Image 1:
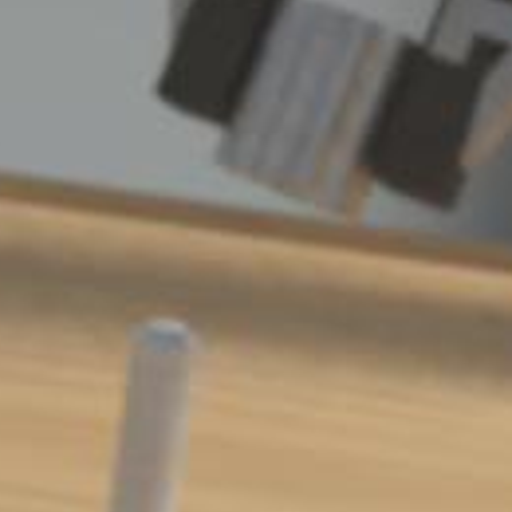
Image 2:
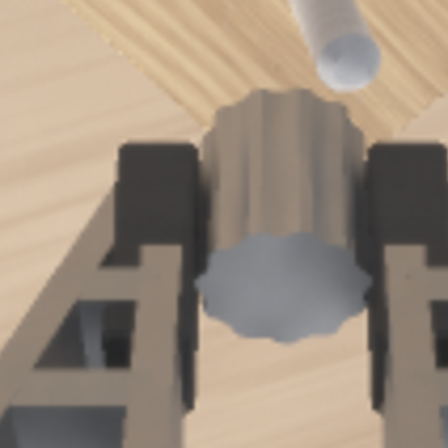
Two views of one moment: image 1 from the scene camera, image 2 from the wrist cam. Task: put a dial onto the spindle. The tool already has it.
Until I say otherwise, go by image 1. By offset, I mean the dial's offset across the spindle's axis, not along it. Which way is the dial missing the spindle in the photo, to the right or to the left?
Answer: It's missing it to the right.
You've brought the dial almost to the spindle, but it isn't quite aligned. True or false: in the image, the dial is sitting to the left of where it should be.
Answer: False
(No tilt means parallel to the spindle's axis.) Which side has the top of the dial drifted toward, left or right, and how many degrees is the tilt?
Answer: Right, 13°
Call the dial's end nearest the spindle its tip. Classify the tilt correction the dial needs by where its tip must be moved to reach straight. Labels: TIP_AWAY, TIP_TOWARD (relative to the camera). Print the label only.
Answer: TIP_AWAY
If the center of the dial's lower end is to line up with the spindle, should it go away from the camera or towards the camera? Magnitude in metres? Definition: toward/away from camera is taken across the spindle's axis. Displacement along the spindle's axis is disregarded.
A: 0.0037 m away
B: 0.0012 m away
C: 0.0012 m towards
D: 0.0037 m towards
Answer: A
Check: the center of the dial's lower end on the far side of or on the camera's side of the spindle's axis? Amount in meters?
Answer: camera's side, 0.0037 m
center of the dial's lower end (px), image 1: (285, 192)
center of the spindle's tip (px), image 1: (167, 325)
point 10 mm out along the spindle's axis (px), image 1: (182, 226)
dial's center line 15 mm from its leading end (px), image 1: (344, 43)
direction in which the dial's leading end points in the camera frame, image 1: [-0.37, 0.93, 0.07]
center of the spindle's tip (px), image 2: (352, 69)
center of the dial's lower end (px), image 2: (283, 146)
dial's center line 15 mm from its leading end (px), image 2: (283, 270)
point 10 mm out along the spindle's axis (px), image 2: (374, 119)
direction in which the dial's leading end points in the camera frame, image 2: [0.00, -0.76, 0.65]
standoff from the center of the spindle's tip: 0.0153 m
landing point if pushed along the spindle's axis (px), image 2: (256, 66)
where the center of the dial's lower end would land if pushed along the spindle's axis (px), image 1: (260, 348)
